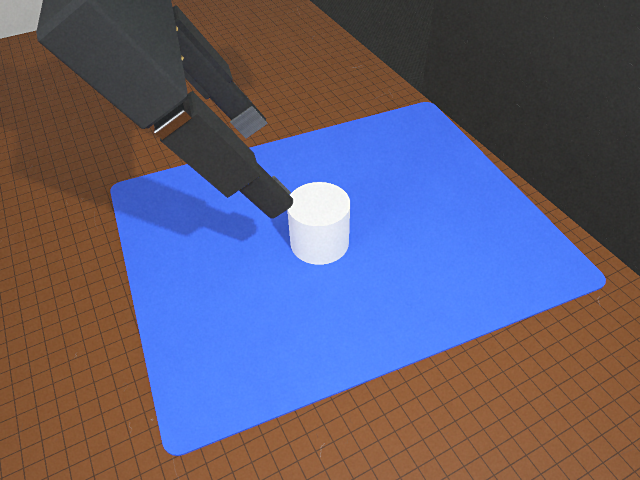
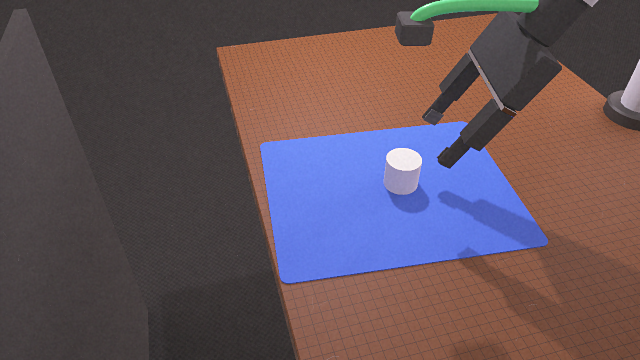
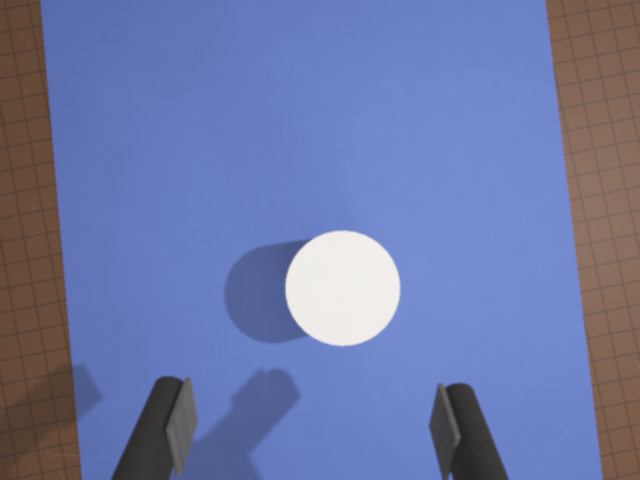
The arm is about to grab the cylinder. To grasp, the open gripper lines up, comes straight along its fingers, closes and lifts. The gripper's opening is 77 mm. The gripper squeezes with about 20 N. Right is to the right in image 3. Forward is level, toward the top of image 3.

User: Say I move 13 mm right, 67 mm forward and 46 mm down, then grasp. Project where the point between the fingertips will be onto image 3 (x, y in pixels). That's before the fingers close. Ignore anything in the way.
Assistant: (343, 209)

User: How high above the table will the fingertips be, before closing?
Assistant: 36 mm

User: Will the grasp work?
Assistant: No
